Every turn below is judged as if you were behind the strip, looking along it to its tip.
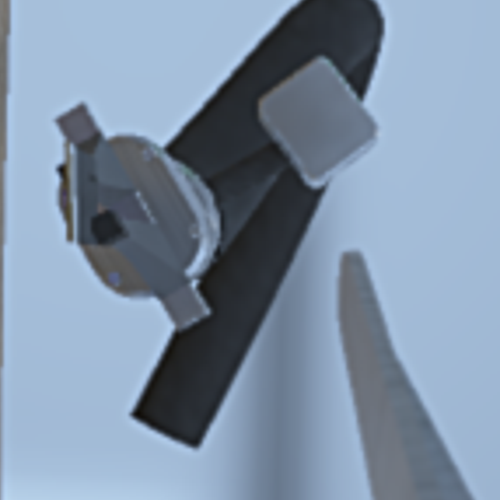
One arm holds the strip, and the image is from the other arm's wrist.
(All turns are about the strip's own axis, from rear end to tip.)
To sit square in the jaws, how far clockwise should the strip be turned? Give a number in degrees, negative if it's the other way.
28
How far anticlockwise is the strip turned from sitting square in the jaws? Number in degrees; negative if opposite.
28
